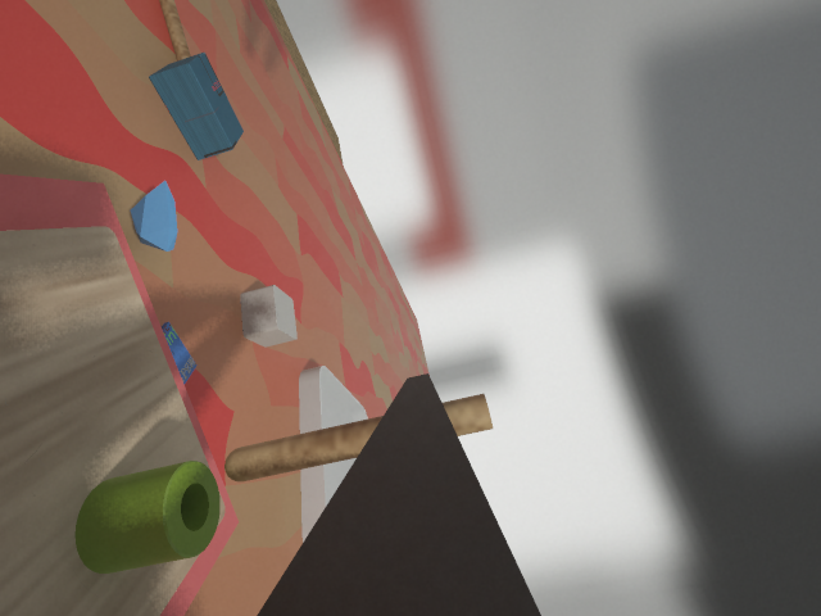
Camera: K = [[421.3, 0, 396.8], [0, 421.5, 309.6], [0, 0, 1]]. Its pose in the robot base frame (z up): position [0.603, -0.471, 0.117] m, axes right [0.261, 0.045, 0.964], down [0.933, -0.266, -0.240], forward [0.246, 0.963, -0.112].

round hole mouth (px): [195, 506]
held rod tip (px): [227, 467]
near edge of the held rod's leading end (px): [223, 467]
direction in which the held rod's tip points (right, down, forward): [-0.96, 0.24, 0.11]
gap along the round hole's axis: 5.1 mm
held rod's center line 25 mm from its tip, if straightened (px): [324, 446]
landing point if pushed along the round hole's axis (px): [208, 471]
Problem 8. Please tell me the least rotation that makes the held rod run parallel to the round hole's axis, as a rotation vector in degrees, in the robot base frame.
[0, 0, 0]
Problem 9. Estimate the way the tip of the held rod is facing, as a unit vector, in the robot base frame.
[0.00, 0.00, -1.00]
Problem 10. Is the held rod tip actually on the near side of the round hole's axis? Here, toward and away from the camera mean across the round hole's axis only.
no
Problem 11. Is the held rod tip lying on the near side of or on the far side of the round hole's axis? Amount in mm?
5.6 mm to the far side
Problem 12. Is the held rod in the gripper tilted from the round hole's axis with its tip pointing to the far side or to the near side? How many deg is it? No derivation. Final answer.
0.0°
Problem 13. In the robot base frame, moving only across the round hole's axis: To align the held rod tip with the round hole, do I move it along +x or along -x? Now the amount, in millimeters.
3.0 mm +x
